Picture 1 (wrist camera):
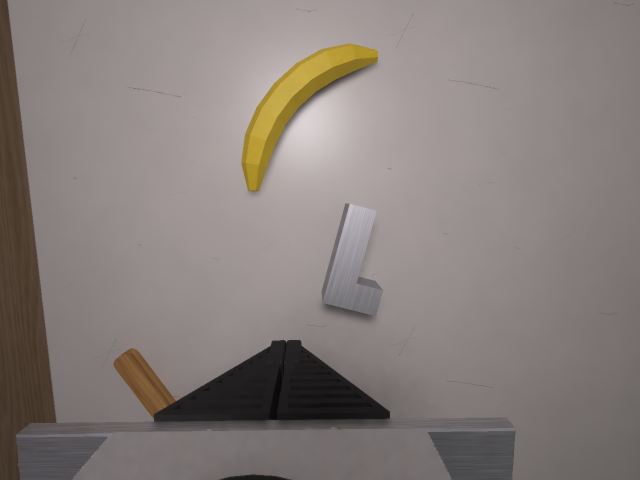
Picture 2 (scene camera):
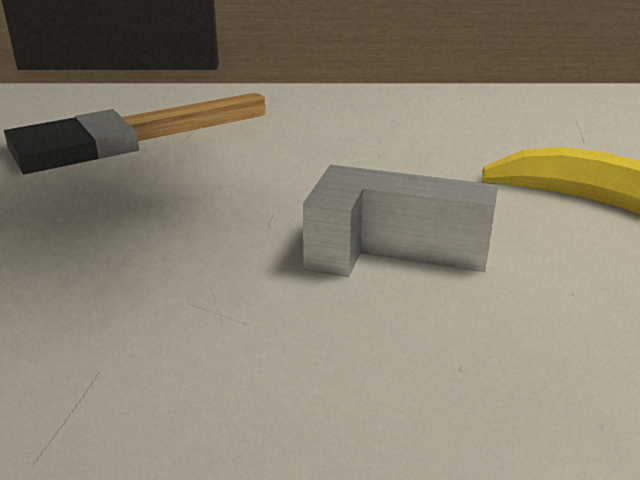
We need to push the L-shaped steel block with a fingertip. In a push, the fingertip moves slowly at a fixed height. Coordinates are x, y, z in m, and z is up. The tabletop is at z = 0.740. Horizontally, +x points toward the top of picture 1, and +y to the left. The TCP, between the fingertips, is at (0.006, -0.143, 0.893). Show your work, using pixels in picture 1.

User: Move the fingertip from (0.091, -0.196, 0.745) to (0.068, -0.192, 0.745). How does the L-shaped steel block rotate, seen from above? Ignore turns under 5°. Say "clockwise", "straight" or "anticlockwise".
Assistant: Center of mass: (350, 262)
Path: (359, 185) to (355, 213)
Looking along the push, its line passes 0.002 m right of the center of mass.
That leaves almost no lever to turn it.
Answer: straight
